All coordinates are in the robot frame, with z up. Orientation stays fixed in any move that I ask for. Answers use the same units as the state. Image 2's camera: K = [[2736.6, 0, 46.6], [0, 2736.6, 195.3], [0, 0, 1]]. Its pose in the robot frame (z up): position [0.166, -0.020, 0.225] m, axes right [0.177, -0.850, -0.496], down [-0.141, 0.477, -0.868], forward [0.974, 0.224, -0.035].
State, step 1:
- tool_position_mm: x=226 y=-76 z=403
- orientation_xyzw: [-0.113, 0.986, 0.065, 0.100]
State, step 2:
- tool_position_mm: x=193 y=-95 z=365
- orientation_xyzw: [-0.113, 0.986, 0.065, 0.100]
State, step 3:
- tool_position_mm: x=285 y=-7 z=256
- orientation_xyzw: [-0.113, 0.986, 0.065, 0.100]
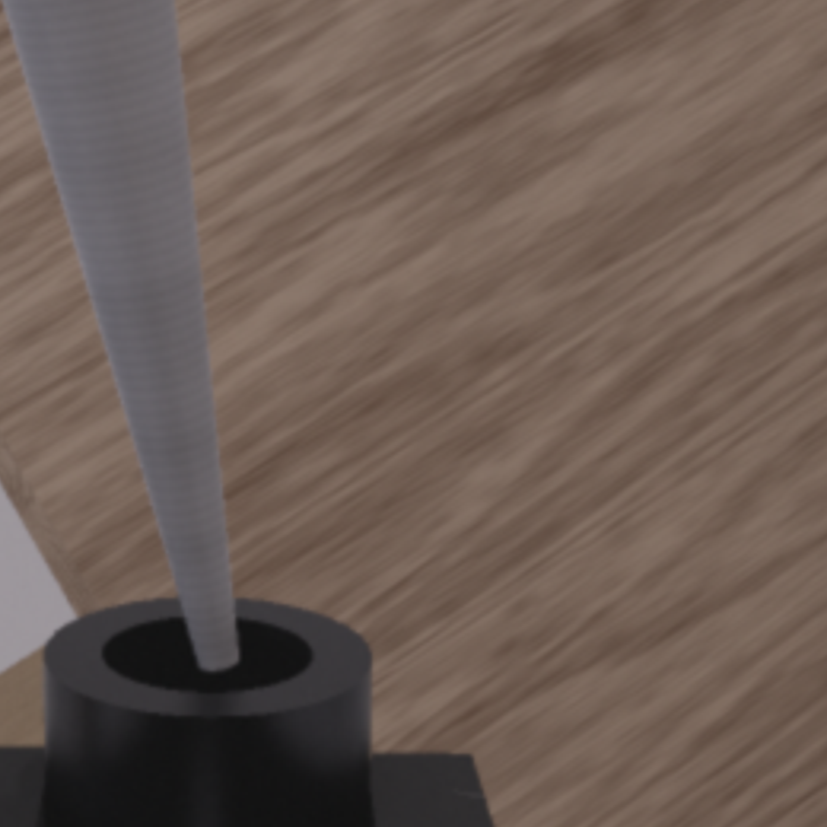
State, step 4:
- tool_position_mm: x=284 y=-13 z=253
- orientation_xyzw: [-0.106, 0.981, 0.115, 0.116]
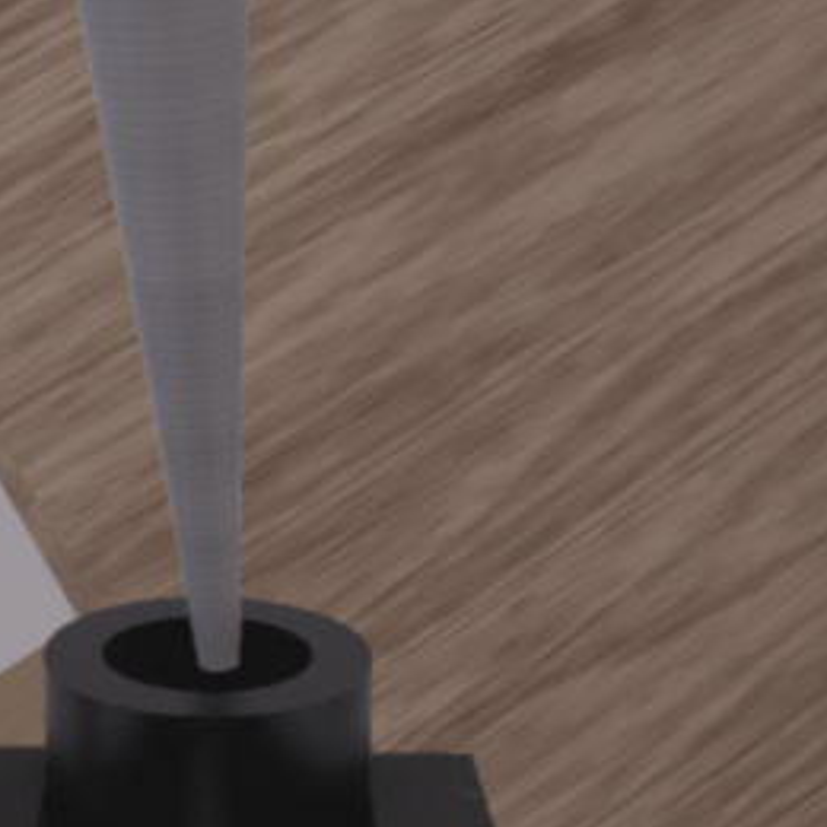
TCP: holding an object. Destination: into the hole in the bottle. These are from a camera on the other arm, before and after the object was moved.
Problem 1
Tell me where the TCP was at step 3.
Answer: x=285 y=-7 z=256

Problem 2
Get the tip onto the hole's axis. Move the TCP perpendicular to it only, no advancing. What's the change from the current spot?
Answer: x=2 y=1 z=0

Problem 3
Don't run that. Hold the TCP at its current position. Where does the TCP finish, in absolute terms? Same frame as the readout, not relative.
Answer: x=284 y=-13 z=253

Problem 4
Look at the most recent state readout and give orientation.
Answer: [-0.106, 0.981, 0.115, 0.116]
